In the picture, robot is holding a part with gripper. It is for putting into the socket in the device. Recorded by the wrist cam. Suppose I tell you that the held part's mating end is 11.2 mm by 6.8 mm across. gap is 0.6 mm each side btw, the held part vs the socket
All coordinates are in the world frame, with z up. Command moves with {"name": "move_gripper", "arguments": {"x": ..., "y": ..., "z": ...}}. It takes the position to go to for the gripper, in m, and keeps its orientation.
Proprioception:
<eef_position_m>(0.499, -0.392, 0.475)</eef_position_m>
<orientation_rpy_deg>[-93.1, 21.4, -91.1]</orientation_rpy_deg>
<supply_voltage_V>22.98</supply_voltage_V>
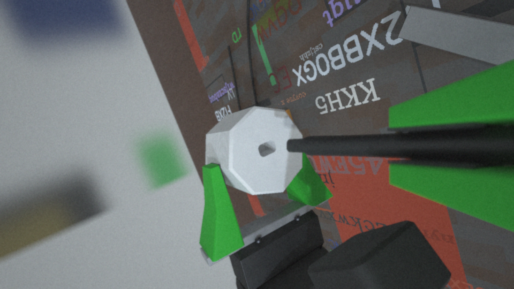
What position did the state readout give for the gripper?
(0.499, -0.392, 0.475)
